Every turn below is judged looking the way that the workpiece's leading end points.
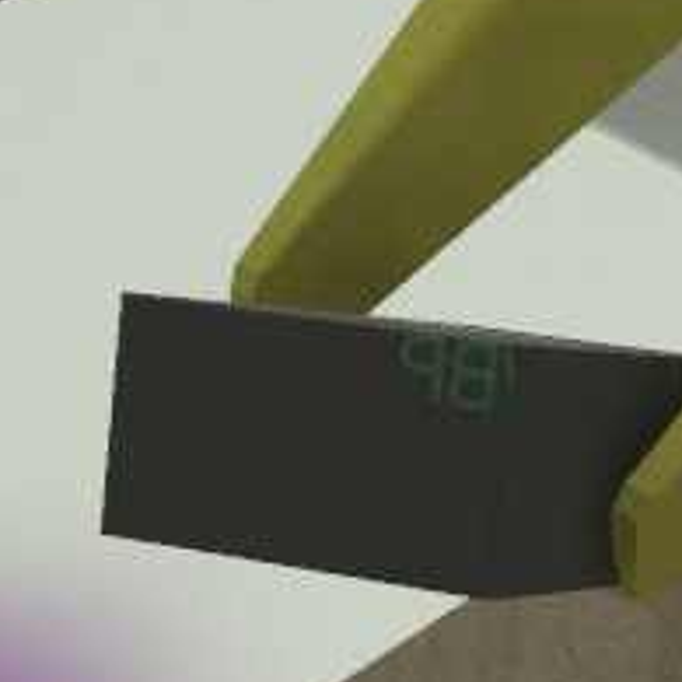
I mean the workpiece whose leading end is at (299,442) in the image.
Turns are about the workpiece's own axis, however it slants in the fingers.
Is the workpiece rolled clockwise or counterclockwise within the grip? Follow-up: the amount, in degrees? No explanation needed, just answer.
19° clockwise

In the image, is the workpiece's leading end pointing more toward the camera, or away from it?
Toward
